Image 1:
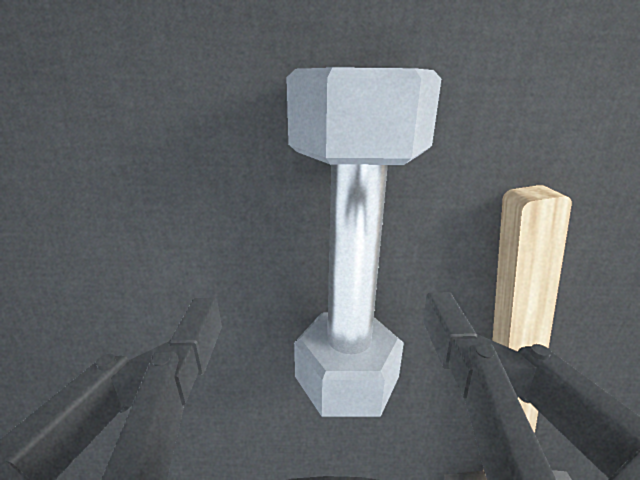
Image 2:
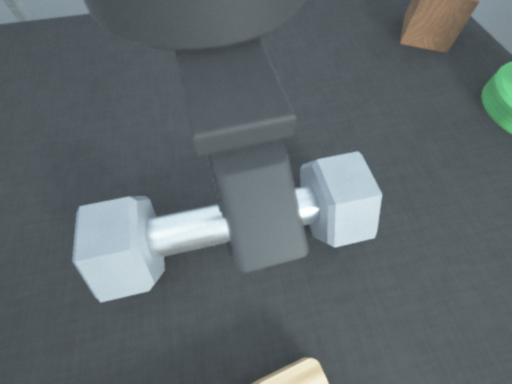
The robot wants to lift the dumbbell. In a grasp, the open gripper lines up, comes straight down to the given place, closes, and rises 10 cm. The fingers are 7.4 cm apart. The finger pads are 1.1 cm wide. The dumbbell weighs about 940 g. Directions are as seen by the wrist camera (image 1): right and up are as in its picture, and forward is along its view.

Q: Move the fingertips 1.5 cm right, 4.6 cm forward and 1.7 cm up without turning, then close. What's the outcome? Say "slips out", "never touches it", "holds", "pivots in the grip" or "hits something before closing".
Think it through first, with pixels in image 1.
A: Open fingertips: (277, 258) and (426, 254)
Their height above the table: 2.2 cm
Way in: clear.
The fingers overlap it by 1.6 cm from their tips.
Width at the pads: 2.4 cm
Once gripped, the pads press on it head-on.
Weight: about 940 g
Center of mass: (353, 257), 0.2 cm horizontally from the middle of where it's gripped
The pads can hold that.
Answer: holds

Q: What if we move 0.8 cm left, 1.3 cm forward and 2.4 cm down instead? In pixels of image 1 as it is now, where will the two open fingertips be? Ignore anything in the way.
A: (210, 366) and (395, 362)

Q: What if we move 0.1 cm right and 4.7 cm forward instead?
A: (248, 292) and (397, 289)
